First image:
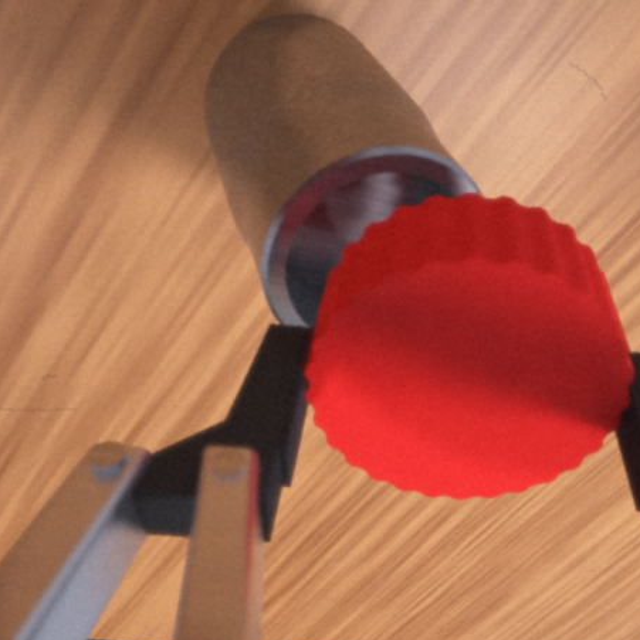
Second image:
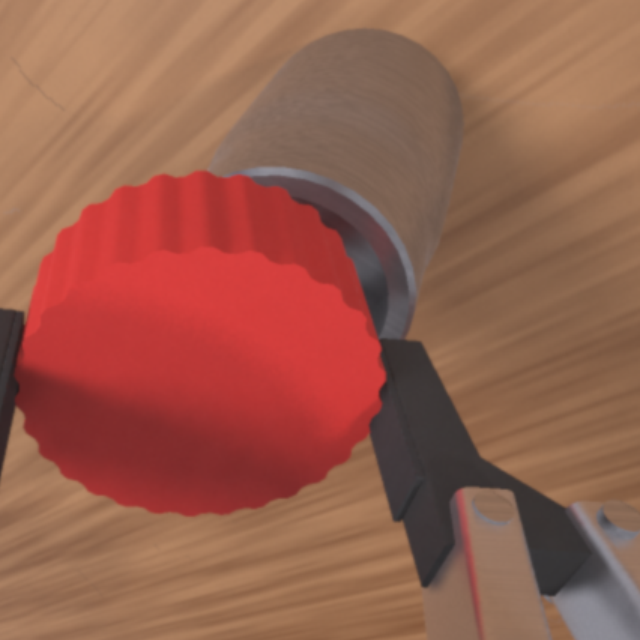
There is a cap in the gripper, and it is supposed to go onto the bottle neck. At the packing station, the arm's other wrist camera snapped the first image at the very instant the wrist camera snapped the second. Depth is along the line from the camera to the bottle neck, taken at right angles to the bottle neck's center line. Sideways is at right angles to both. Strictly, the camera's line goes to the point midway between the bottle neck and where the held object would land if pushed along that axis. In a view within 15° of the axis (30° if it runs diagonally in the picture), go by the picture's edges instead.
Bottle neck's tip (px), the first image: (383, 267)
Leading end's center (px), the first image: (463, 327)
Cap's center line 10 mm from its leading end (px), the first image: (465, 362)
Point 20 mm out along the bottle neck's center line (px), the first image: (418, 329)
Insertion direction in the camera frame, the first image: [-0.33, -0.68, 0.66]
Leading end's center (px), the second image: (193, 321)
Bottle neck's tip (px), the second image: (276, 295)
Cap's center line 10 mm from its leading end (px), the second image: (195, 362)
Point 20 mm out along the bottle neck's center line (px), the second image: (244, 361)
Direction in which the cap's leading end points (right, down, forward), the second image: [0.03, -0.69, 0.72]
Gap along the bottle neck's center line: 17.8 mm
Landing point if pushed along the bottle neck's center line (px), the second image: (227, 266)
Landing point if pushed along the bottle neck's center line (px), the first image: (429, 274)
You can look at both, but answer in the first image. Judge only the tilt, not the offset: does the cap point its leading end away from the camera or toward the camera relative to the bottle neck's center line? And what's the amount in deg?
Away, 11°
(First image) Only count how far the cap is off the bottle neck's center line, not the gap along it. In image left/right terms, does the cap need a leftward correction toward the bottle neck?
Yes
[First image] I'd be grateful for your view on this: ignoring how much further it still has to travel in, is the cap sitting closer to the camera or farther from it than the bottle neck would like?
farther
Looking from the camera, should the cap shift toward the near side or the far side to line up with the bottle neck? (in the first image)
Near side
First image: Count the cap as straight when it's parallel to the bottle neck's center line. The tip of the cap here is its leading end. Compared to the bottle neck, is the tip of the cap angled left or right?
Right.
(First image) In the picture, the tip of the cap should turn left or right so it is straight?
left
